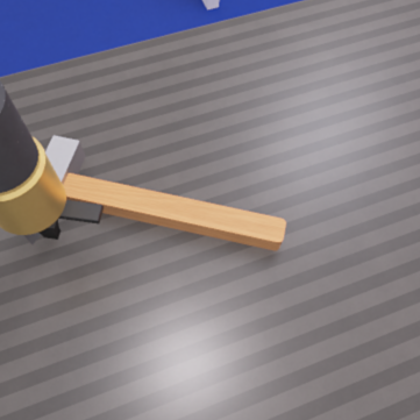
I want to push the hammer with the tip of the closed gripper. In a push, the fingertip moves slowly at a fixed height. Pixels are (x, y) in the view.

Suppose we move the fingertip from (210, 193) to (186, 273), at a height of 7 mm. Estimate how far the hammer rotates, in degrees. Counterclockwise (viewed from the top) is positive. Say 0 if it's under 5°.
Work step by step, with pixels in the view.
In the view, it goes mostly down.
The center of mass is at (67, 184).
The push's line passes right of the center of mass.
Pushing down, right of the center of mass, turns it clockwise.
Answer: -28
